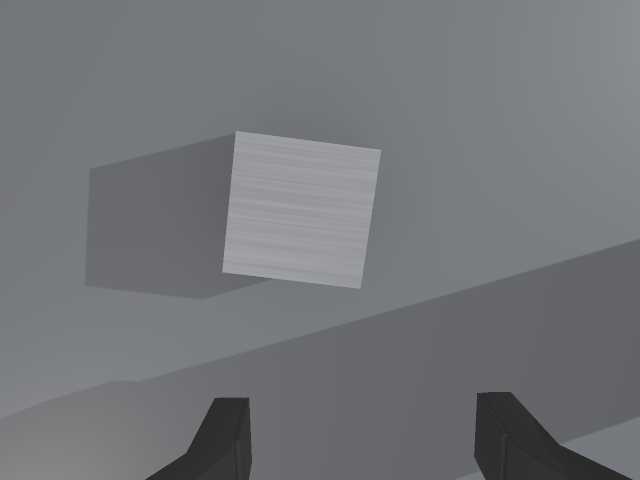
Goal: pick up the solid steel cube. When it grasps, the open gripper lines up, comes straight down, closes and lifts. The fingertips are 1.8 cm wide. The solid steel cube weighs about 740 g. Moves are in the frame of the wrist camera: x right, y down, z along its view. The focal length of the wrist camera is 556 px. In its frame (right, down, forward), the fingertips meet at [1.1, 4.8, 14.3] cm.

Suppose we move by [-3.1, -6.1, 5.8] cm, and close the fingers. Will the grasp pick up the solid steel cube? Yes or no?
No
